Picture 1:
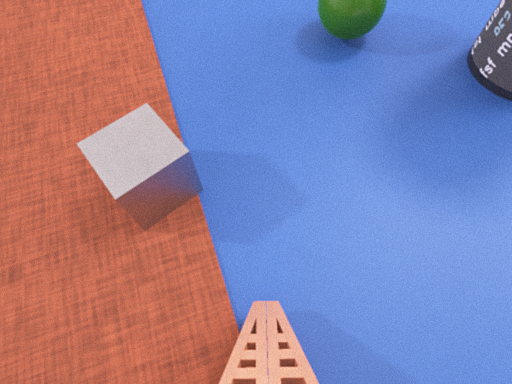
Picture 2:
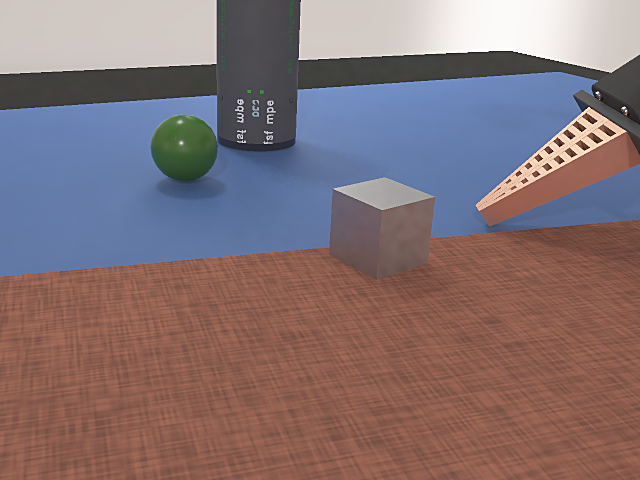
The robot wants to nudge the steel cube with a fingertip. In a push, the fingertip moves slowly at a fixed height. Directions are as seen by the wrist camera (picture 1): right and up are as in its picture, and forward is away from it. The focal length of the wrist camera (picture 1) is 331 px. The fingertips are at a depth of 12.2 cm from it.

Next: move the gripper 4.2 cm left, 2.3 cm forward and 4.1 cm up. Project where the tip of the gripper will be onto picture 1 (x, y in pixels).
(168, 199)

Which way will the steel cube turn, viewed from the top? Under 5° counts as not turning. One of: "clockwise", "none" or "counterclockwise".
none

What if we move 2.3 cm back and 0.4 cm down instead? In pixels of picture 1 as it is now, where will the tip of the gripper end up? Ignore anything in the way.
(268, 354)

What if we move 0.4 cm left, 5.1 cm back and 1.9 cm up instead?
(254, 308)

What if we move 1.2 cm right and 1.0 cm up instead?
(298, 283)
